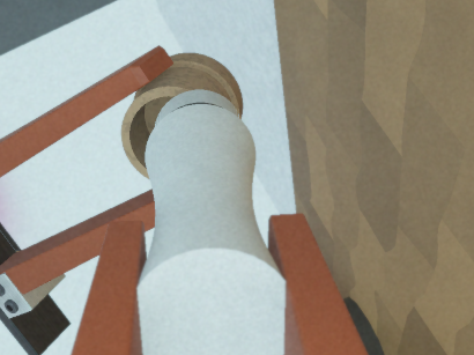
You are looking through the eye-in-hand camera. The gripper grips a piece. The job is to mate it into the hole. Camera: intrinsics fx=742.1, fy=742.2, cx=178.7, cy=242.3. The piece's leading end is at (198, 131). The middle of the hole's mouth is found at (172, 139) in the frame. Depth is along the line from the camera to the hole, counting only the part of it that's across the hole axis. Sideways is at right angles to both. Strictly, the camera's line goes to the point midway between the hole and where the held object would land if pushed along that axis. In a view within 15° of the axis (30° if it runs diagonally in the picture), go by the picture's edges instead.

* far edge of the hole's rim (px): (154, 174)
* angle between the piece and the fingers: 0°
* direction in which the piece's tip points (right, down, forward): [0.00, -0.48, 0.88]
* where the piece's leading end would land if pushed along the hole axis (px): (200, 128)
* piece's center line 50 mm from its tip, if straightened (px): (157, 220)
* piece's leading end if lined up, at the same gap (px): (170, 142)
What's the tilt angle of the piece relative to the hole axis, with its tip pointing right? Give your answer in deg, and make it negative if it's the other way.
-9
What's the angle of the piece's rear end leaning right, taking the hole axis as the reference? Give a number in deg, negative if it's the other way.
9
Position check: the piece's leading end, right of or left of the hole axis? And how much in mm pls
right, 5 mm
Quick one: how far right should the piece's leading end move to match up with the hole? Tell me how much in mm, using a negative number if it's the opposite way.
-5
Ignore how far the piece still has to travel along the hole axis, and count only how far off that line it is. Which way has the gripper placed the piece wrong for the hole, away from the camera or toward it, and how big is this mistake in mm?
Toward the camera, 6 mm.
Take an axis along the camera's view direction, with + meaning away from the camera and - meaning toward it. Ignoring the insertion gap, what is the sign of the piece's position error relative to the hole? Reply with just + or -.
-
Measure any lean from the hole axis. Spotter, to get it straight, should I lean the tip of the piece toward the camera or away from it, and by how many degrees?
Toward the camera, 5°
